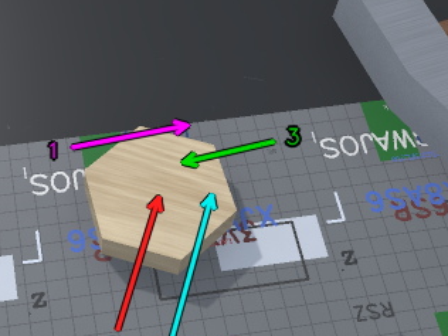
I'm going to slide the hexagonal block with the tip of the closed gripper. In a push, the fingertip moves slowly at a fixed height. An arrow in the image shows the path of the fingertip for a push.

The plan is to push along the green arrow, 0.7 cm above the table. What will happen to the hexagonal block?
It slides, and turns counterclockwise by about 20° (seen from above).
